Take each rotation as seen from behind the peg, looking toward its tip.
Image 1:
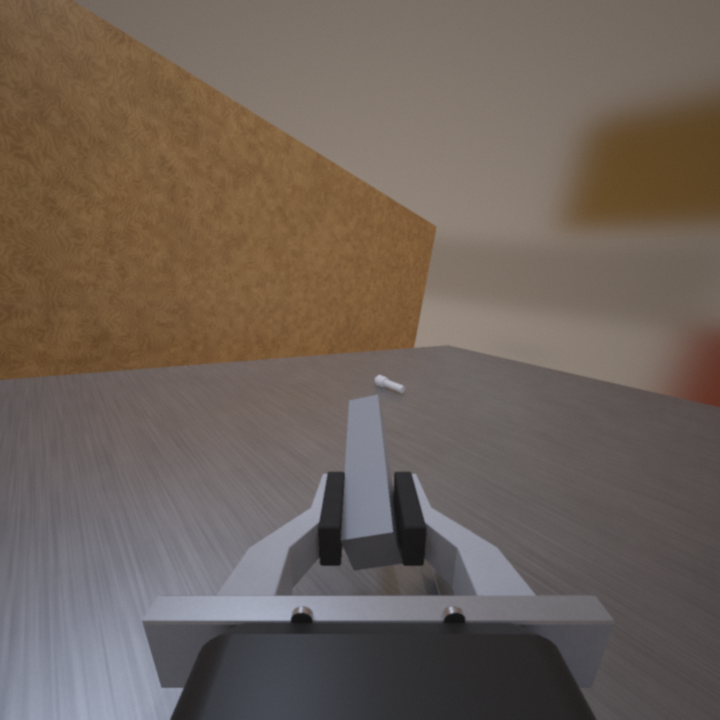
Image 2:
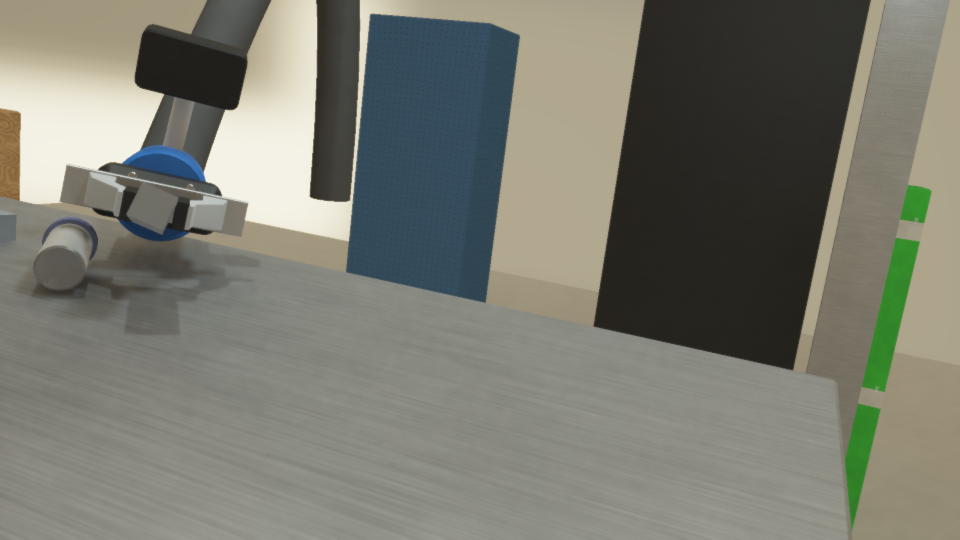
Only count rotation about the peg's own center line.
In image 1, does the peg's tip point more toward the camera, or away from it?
away

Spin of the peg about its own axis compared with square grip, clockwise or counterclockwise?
counterclockwise
